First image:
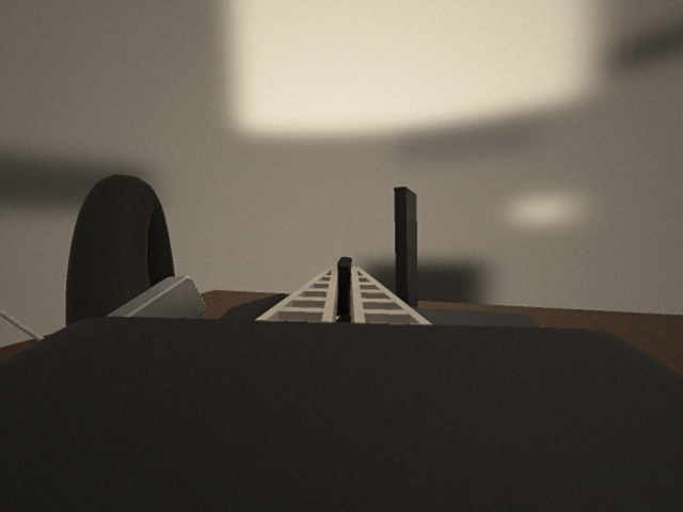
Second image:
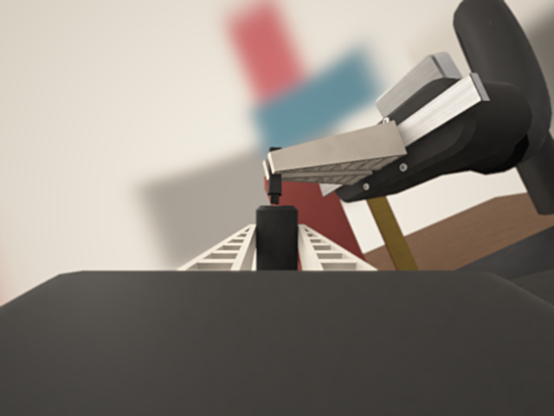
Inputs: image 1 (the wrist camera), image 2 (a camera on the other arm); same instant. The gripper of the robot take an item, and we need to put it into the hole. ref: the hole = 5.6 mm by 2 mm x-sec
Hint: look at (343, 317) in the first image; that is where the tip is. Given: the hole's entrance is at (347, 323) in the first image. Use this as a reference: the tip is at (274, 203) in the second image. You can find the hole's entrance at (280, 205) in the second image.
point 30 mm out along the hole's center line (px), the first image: (329, 270)
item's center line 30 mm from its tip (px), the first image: (344, 267)
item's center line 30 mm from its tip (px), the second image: (275, 154)
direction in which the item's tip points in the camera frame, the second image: [-0.02, 0.96, -0.29]
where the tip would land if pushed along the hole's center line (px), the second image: (274, 205)
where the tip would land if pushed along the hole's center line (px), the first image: (343, 319)

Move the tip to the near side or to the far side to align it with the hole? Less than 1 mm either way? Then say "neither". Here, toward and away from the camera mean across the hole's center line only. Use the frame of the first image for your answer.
near side

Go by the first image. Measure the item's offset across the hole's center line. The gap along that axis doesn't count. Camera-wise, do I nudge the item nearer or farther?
nearer

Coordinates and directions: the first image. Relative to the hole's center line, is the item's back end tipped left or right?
right

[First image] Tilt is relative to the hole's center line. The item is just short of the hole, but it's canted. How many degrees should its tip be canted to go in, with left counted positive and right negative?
-15°

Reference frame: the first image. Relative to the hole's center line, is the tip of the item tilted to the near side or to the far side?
far side

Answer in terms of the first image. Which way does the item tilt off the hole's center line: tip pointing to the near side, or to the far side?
far side

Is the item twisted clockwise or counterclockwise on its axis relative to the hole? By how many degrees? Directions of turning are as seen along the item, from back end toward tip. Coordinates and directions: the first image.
Unclear from this view: somewhere between 14° clockwise and 18° counterclockwise. A closer look or another angle would help.

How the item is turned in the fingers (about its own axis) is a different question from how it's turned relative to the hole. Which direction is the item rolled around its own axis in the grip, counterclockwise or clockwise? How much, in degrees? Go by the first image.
Hard to tell from this view: somewhere between 23° clockwise and 9° counterclockwise. A closer look or another angle would help.

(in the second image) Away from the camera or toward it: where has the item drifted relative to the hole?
Toward it
